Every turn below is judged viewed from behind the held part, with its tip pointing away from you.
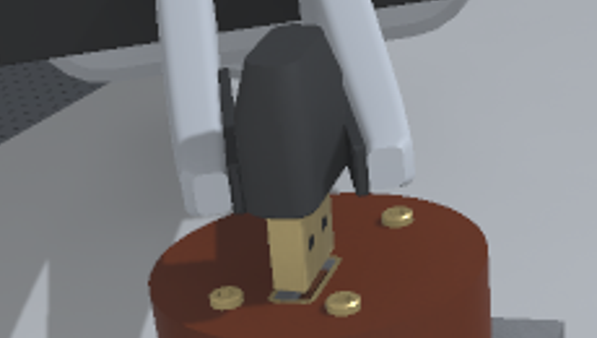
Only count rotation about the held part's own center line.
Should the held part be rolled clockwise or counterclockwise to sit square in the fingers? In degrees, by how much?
24° counterclockwise
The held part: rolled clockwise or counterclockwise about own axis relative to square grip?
clockwise
